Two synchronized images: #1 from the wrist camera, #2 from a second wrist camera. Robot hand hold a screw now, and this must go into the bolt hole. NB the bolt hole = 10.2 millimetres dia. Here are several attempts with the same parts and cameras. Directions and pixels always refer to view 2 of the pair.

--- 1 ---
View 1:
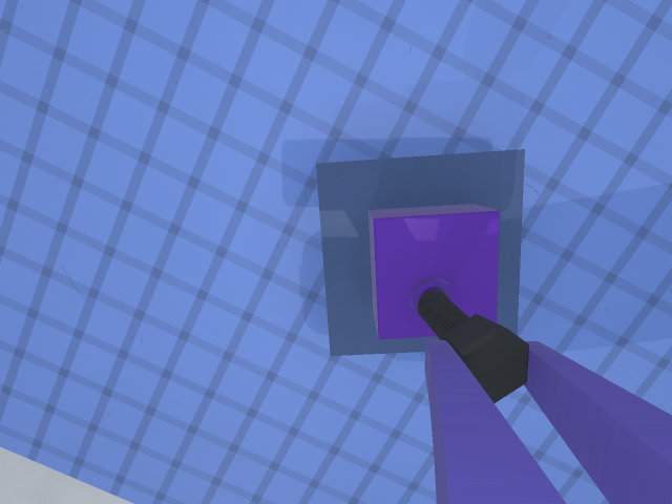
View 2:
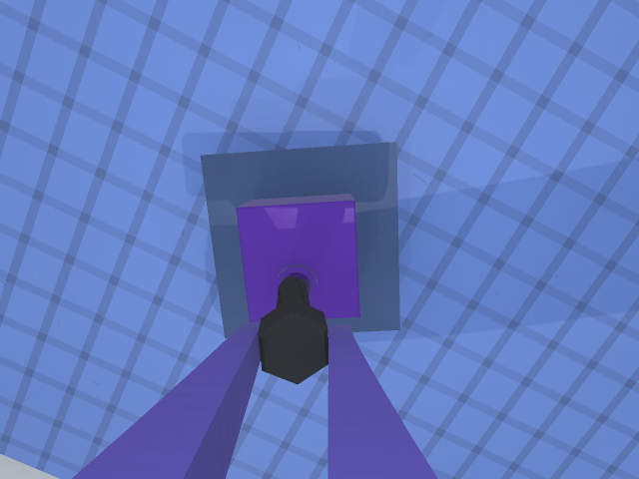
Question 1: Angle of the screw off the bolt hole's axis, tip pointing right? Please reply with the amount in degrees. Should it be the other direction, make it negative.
-6.0
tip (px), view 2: (292, 290)
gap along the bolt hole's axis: 1.3 mm

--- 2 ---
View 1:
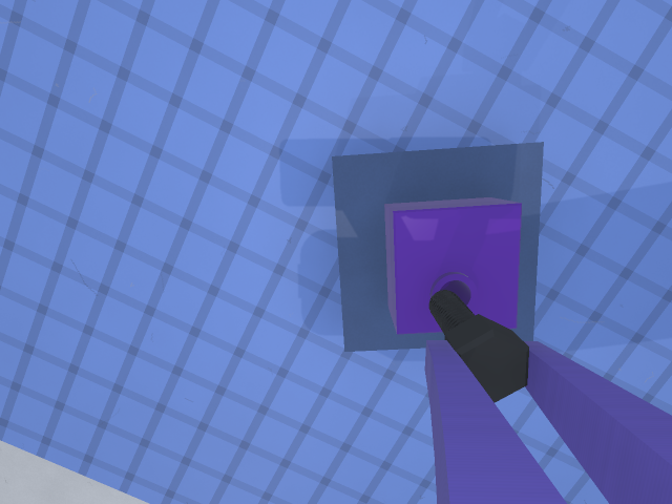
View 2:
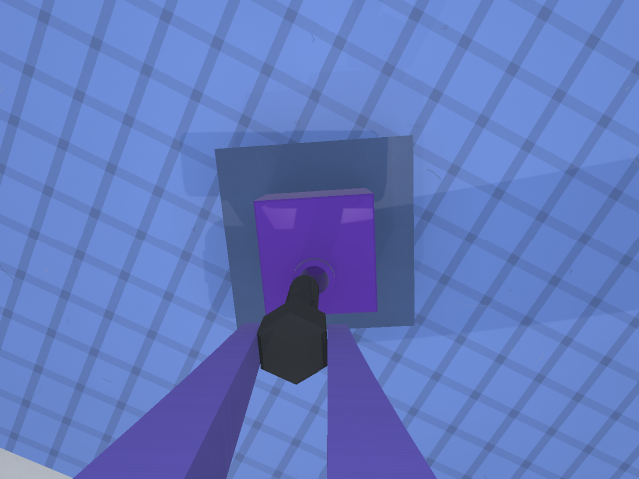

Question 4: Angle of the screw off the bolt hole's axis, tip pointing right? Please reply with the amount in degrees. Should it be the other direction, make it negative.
0.0
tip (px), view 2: (304, 288)
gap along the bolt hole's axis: 0.1 mm

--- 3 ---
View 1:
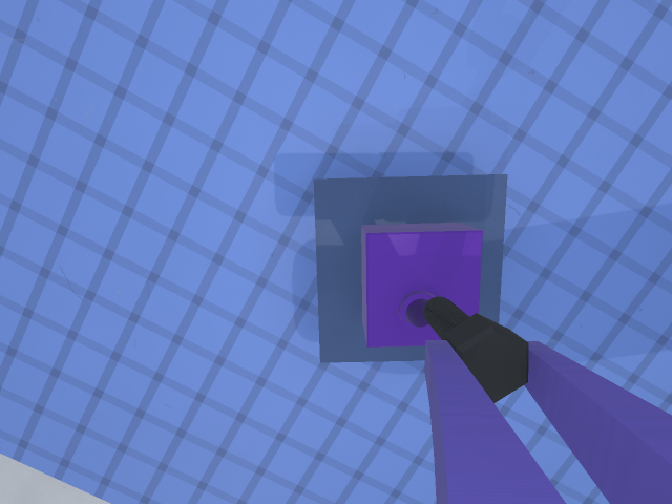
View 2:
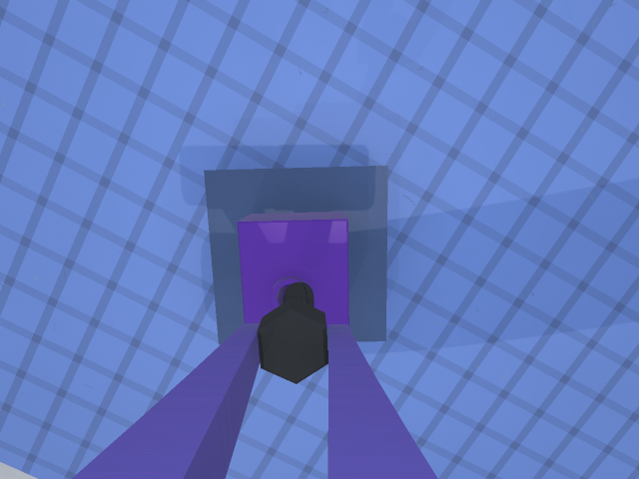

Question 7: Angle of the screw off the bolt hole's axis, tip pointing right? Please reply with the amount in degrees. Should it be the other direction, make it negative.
-1.1
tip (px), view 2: (299, 295)
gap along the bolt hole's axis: 8.3 mm

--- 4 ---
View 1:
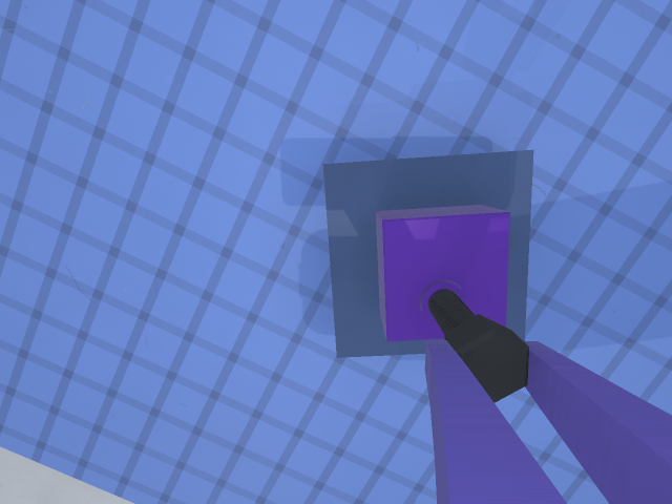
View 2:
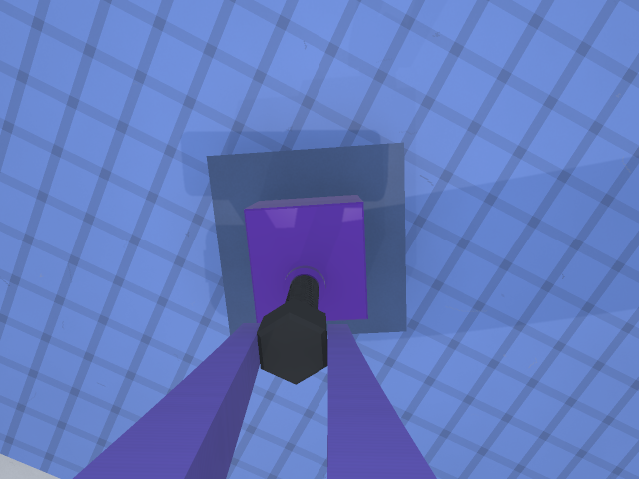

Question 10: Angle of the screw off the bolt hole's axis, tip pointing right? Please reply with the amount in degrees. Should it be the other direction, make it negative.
0.0
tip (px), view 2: (304, 288)
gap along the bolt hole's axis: 0.2 mm

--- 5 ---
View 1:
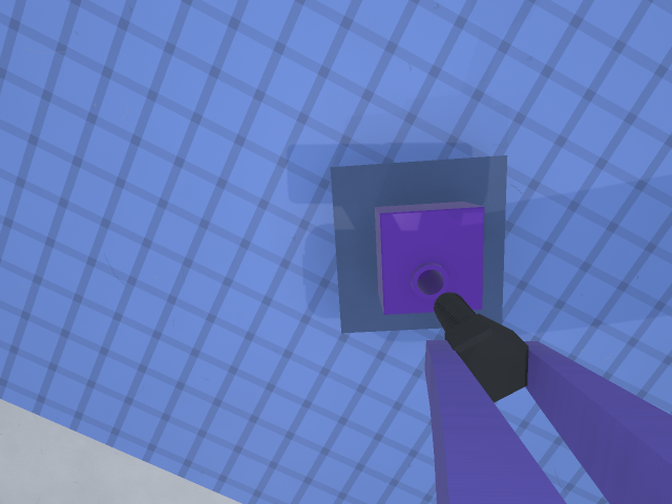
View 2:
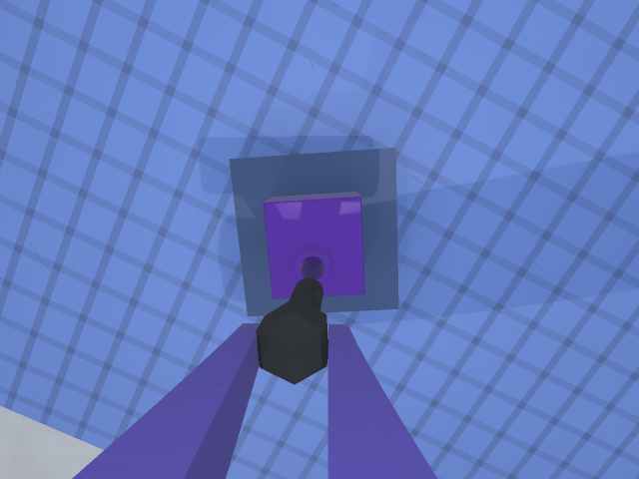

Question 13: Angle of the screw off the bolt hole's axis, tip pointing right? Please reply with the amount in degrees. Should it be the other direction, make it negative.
2.9
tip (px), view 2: (309, 291)
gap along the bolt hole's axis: 26.1 mm

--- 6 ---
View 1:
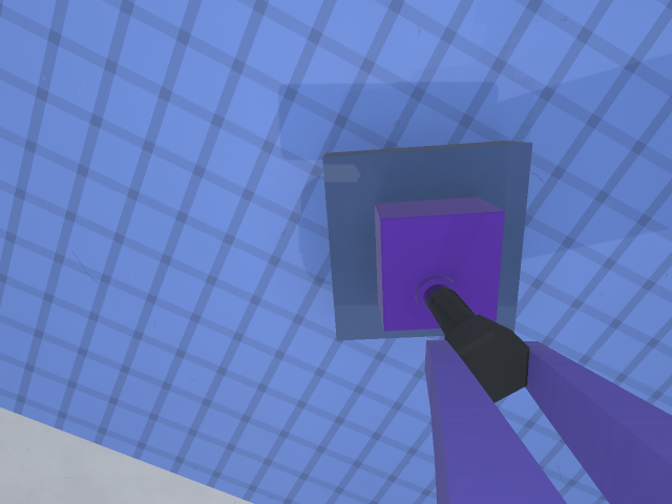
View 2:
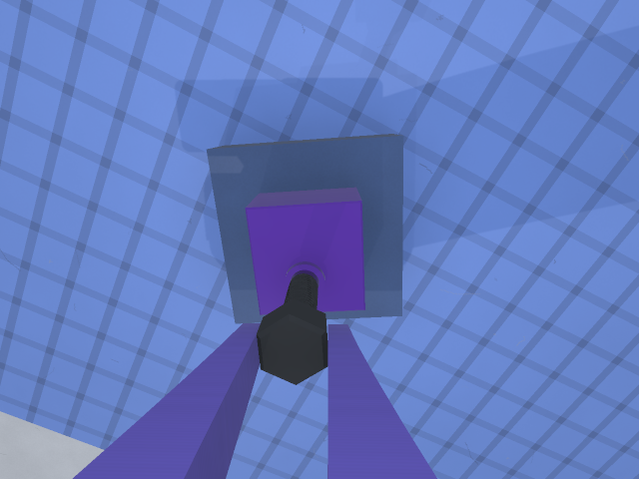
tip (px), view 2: (303, 286)
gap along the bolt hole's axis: 6.2 mm
